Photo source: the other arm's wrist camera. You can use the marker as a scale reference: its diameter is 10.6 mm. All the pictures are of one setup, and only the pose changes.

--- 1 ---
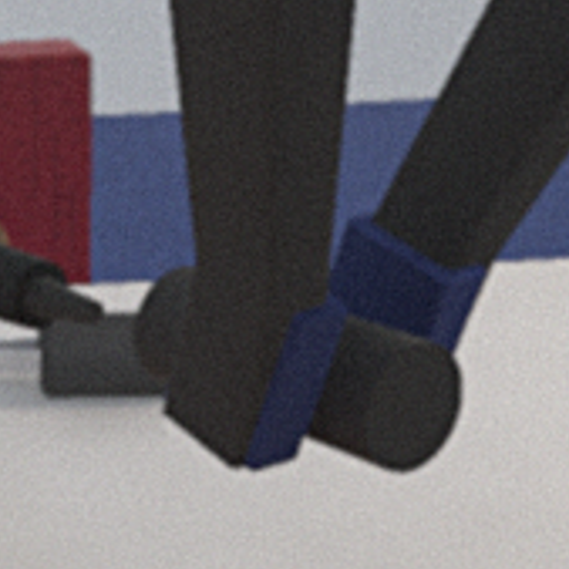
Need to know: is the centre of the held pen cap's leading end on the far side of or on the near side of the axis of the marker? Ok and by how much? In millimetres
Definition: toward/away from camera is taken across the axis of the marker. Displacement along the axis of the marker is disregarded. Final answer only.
3.4 mm to the near side
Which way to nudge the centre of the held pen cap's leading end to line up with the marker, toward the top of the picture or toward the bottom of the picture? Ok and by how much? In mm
1.9 mm down
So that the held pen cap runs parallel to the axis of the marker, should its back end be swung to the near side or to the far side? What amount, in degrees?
3 degrees to the far side
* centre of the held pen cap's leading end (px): [177, 322]
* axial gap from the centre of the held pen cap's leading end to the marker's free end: 16.9 mm

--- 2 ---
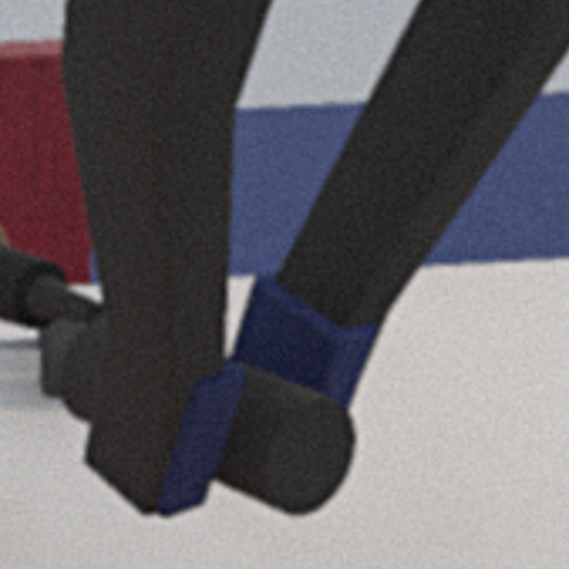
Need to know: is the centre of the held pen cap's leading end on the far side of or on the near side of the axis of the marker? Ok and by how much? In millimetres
3.6 mm to the far side
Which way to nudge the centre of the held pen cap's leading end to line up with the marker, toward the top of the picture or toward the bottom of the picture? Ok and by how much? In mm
6.6 mm up
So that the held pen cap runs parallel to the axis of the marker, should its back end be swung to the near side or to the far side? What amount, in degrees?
1 degree to the far side
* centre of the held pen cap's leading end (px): [99, 369]
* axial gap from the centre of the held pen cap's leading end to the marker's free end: 0.4 mm

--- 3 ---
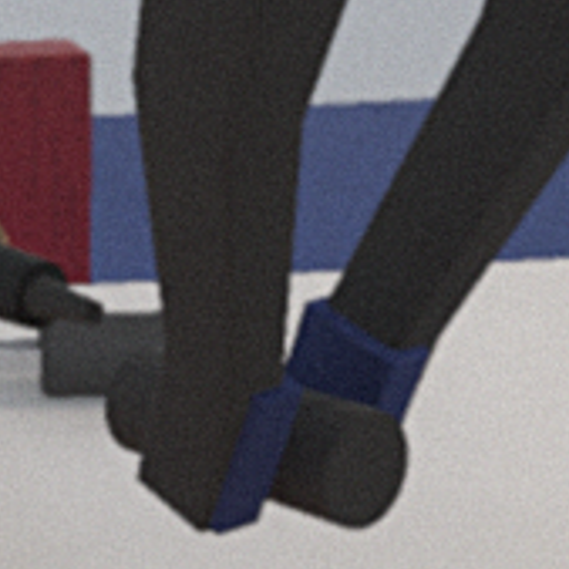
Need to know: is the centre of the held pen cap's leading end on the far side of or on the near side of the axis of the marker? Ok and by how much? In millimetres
10.8 mm to the far side
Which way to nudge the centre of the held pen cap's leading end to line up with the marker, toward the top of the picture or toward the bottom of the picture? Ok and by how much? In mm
8.4 mm up
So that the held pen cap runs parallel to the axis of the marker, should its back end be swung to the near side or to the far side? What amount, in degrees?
1 degree to the far side
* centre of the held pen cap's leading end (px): [143, 399]
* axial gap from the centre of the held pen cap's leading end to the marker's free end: 2.6 mm

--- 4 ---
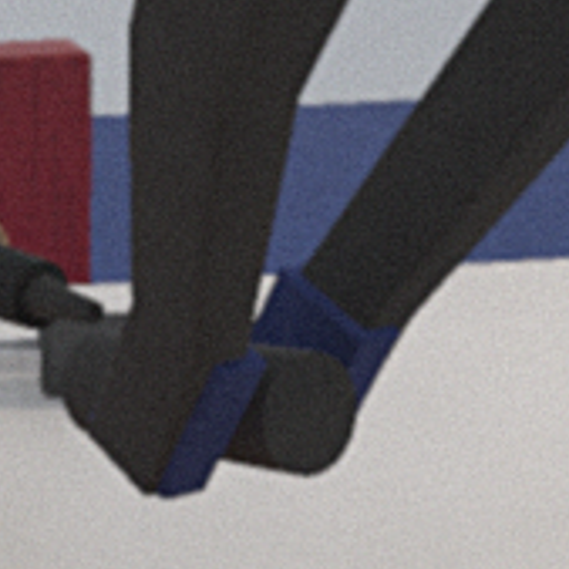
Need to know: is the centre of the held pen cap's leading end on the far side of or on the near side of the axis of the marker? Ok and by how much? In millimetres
4.2 mm to the far side
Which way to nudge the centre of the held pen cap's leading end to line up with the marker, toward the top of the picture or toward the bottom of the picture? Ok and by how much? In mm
8.0 mm up
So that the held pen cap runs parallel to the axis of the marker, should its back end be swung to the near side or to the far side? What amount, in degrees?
7 degrees to the far side
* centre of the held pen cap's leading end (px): [103, 382]
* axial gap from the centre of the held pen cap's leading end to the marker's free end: 1.3 mm

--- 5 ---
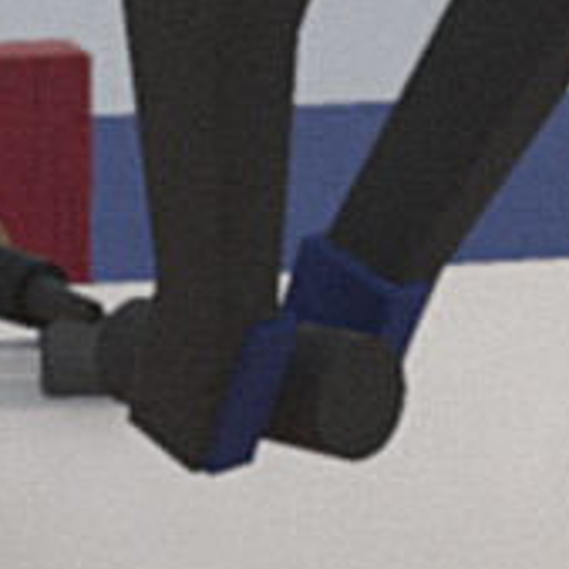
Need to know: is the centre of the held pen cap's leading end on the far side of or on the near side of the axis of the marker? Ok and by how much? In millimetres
3.1 mm to the far side
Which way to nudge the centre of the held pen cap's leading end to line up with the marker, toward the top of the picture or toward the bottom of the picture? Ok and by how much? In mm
2.9 mm up
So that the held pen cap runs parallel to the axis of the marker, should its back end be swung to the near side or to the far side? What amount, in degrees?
4 degrees to the far side
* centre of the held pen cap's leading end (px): [136, 351]
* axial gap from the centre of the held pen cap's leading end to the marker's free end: 5.9 mm

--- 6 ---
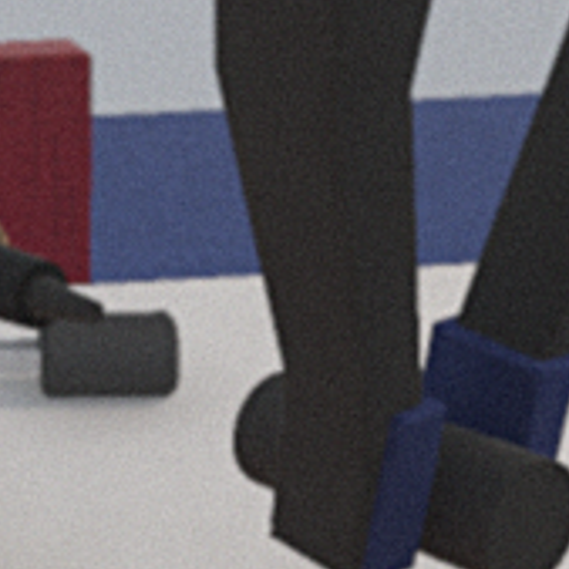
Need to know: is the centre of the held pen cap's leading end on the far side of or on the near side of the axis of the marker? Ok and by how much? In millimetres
5.8 mm to the far side
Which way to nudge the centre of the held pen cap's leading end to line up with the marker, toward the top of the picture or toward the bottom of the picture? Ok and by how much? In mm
6.1 mm up
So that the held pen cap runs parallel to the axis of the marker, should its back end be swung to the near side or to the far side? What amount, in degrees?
3 degrees to the far side
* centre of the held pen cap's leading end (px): [275, 426]
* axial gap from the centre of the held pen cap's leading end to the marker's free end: 28.3 mm

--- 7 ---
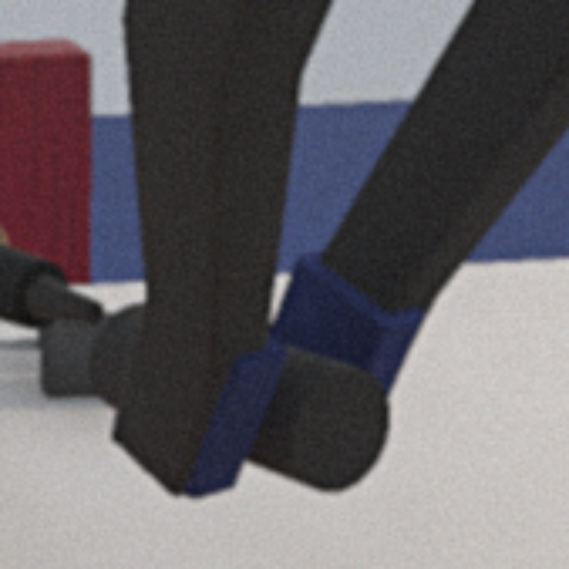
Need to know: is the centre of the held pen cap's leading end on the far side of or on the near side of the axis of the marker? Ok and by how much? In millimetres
2.3 mm to the far side
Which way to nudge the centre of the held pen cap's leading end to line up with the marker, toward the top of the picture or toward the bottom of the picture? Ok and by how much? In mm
3.7 mm up
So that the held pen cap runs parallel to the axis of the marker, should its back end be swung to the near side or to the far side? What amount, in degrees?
6 degrees to the far side
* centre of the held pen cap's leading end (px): [134, 356]
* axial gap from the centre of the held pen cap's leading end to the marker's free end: 6.6 mm
